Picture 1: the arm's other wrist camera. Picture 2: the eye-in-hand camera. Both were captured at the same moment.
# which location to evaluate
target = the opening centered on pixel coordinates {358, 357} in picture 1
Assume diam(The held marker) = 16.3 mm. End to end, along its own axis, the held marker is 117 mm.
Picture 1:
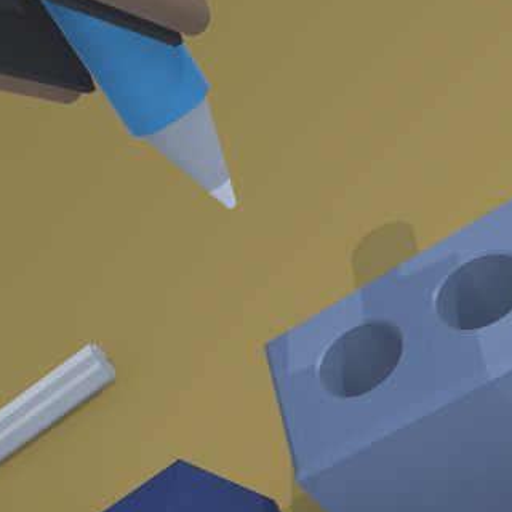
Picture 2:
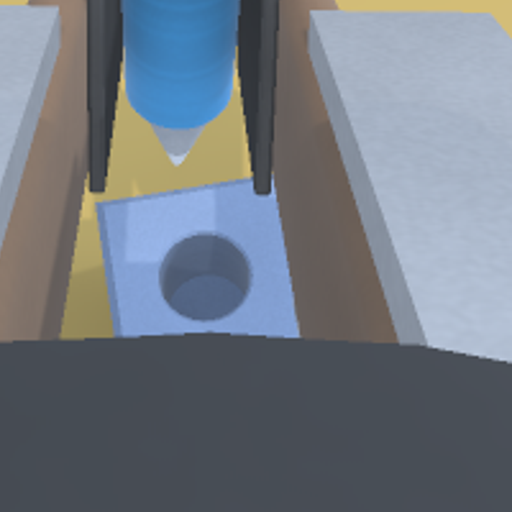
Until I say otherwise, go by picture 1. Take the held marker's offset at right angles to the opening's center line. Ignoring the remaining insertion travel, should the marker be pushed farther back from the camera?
No.

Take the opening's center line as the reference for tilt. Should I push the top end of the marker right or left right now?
Left

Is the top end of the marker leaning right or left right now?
Right

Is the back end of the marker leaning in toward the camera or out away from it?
away

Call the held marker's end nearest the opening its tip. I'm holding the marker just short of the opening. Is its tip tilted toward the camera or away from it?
Toward the camera.

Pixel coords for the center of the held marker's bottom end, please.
(232, 206)

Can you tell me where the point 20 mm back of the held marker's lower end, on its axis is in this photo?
(175, 119)

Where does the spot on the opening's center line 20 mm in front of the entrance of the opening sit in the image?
(301, 292)

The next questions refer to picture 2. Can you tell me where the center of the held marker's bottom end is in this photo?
(177, 160)

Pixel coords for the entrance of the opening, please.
(204, 276)

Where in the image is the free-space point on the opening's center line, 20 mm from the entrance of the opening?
(200, 245)

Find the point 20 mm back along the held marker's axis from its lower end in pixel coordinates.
(178, 92)

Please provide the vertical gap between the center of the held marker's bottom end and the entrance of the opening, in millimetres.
37.5

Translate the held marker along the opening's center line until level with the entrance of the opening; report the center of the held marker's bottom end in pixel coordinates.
(187, 230)

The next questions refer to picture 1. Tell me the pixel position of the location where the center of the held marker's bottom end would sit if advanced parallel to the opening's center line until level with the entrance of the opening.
(339, 329)
